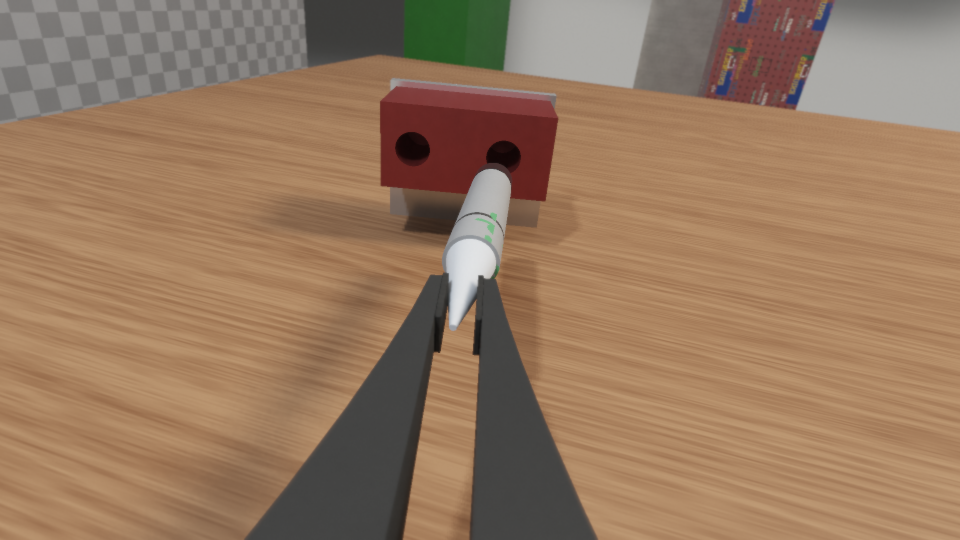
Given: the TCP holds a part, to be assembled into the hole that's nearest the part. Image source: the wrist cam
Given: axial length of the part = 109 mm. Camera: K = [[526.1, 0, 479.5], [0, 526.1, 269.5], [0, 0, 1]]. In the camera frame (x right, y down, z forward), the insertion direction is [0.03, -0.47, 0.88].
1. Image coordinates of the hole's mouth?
[503, 157]
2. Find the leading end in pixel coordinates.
[493, 181]
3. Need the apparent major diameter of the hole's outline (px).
35
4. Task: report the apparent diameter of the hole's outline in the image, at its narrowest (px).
34
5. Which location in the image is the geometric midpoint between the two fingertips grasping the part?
[462, 291]
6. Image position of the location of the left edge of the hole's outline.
[486, 158]
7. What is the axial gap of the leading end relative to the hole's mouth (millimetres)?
32
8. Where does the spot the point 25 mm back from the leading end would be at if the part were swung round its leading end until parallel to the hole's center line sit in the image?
[492, 204]
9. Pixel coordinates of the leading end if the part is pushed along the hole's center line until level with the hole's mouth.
[493, 157]
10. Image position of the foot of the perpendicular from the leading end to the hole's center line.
[504, 181]
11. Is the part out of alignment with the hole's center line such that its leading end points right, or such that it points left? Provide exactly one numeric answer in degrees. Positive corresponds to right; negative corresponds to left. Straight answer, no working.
4
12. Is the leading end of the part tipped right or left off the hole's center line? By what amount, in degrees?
4 deg right
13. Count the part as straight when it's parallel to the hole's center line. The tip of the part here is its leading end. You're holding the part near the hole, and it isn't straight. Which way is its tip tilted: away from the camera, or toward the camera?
away
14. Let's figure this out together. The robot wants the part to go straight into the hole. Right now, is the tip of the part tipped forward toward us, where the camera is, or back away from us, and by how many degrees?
Back away from us, 4 degrees.
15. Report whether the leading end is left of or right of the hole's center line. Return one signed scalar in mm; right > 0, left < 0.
-4
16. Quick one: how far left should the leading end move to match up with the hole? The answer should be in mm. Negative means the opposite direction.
-4
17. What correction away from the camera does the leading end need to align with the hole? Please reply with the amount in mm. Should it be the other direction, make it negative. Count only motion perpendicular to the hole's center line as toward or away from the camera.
0
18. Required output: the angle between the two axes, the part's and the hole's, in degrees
5
